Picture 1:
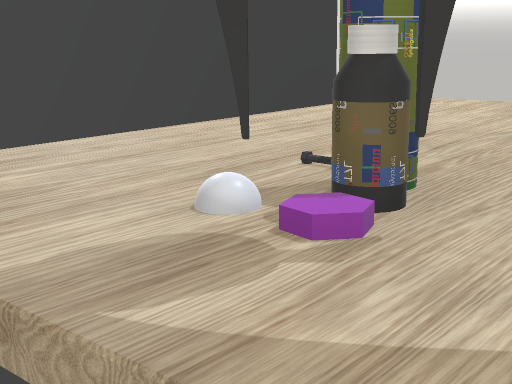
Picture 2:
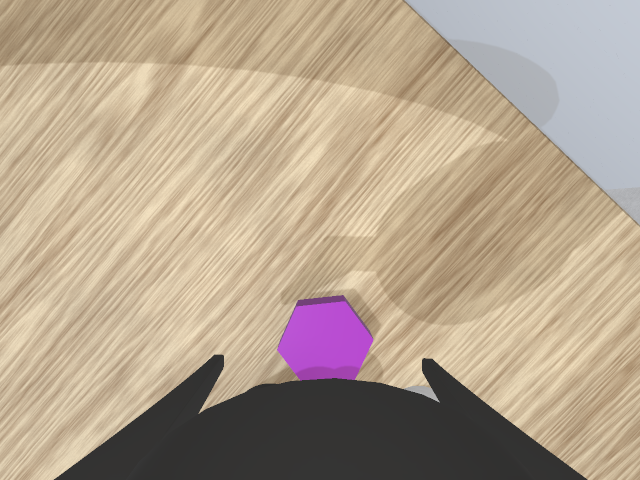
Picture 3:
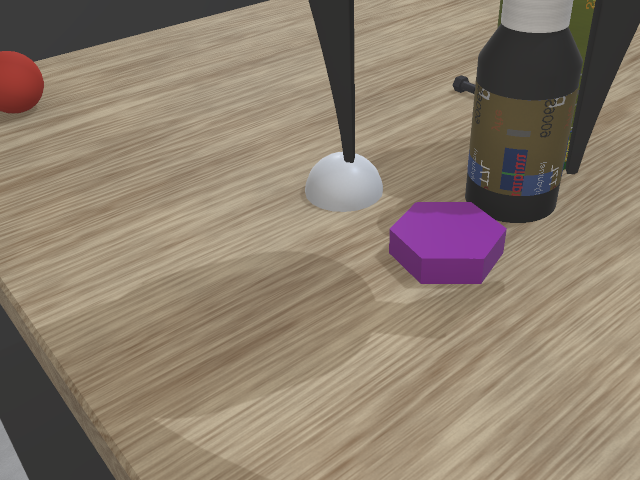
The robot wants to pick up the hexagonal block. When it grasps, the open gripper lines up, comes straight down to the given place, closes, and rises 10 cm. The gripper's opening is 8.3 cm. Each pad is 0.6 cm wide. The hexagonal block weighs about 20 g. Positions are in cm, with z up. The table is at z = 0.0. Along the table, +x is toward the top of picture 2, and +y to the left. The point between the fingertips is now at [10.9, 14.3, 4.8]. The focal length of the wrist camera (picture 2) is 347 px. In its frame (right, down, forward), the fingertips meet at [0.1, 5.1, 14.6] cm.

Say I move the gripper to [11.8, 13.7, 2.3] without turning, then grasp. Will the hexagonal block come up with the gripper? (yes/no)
no

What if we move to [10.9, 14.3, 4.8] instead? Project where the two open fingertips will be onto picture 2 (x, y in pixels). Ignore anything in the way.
[223, 360] and [422, 364]

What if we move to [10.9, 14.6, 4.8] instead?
[217, 360] and [415, 364]

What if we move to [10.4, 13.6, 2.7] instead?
[251, 351] and [423, 354]

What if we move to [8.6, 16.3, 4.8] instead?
[178, 413] and [374, 416]

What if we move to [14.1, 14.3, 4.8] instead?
[222, 284] and [423, 288]

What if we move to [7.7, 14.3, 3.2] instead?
[234, 411] and [410, 414]

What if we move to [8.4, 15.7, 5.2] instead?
[188, 422] and [389, 426]

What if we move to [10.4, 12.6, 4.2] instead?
[267, 365] and [457, 369]
